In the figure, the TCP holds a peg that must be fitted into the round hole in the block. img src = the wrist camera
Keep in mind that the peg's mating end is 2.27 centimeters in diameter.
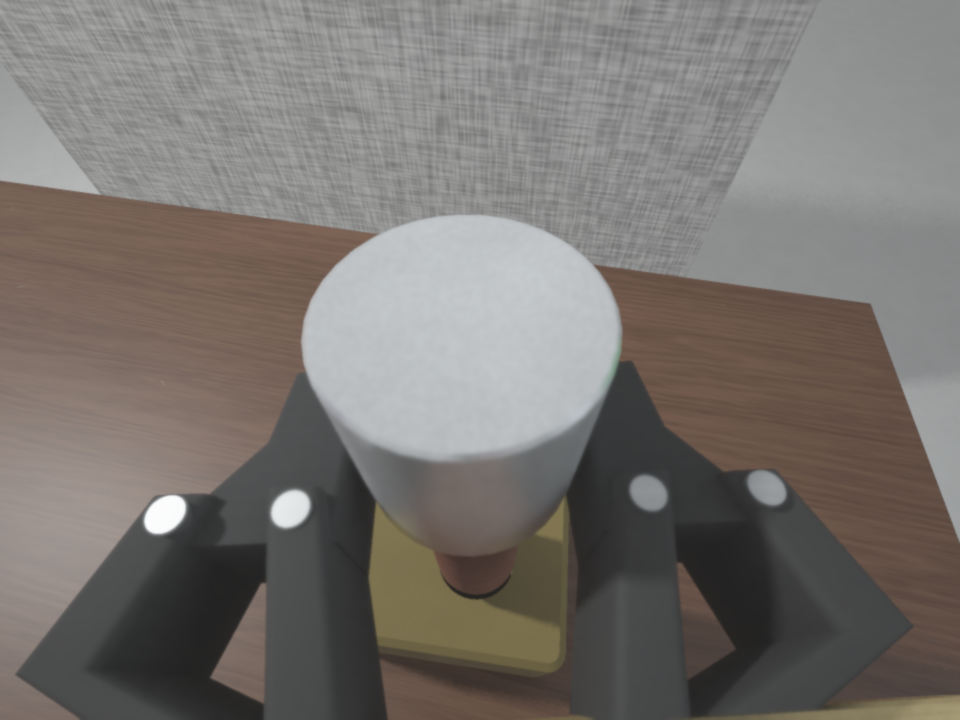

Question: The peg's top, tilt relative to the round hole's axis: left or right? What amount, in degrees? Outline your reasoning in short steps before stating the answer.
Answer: Tip at (476, 550)
50 mm back along its center line: (472, 487)
If it were straight, that would be at (473, 487)
The difference has a component of 1.4 px left
At about 5.0 px/mm, that's 1.4 / 5.0 = 0.3 mm
Its top leans asin(0.3 / 50) = 0° that way
Final answer: 0°
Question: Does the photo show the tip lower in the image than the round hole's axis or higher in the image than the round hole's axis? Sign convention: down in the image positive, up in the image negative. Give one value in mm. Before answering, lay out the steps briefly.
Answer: Tip at (476, 550), round hole at (476, 557)
Gap along the axis ≈ 8.6 mm
Pushed straight in, it lands at (476, 557)
Its miss has a component of 0.4 px down in the image
Scale that way ≈ 3.51 px/mm
Offset = 0.4 / 3.51 = 0.1 mm
Final answer: 0.1
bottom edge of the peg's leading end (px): (475, 594)
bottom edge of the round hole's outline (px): (476, 599)
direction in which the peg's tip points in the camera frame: [0.01, 0.58, 0.81]
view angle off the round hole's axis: 13°
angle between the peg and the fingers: 90°
